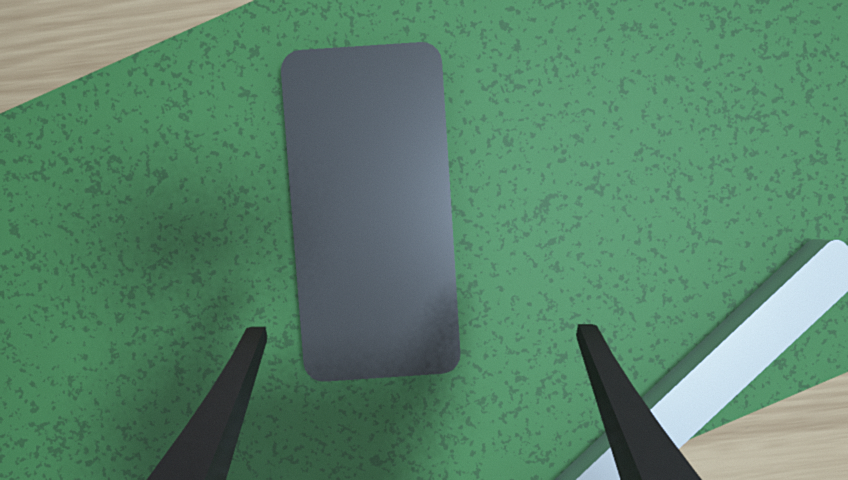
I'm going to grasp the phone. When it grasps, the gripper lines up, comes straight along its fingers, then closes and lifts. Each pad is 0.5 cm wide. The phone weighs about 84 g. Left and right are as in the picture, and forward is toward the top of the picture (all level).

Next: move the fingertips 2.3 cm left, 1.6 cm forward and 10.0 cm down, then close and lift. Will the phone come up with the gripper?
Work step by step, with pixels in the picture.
Open fingertips: [275, 253] and [468, 251]
Their height above the table: 0.6 cm
Way in: clear.
The fingers overlap it by 0.6 cm from their tips.
Width at the pads: 7.3 cm
Once gripped, the pads press on it head-on.
Weight: about 84 g
Center of mass: [372, 214]
The pads can hold that.
Answer: Yes

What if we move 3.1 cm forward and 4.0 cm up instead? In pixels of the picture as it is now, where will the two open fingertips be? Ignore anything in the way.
[212, 231] and [630, 229]

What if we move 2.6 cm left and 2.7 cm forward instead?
[177, 239] and [490, 237]
